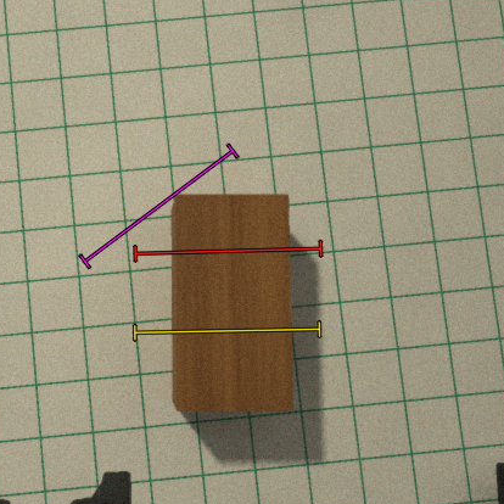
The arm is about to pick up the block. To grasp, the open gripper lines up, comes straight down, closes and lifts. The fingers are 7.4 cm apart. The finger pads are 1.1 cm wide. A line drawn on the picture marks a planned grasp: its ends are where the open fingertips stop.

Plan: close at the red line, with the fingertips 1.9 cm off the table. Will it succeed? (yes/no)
yes
